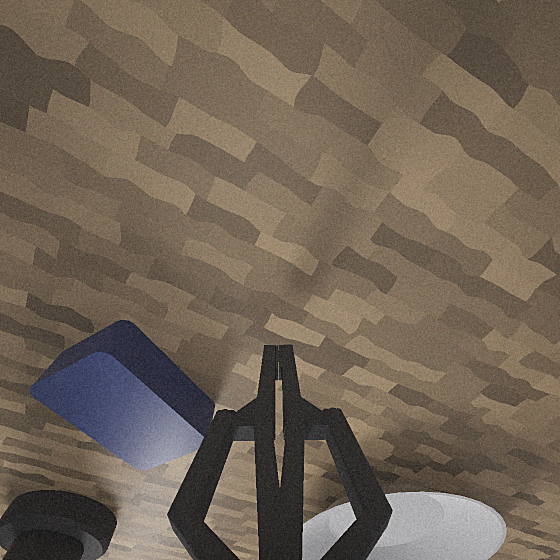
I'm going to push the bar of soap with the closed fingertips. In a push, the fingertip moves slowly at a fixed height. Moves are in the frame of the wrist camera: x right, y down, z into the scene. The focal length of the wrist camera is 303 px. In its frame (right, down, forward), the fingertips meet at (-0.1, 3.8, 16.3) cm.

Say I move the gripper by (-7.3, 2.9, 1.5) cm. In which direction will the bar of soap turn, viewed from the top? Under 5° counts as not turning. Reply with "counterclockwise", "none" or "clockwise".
none
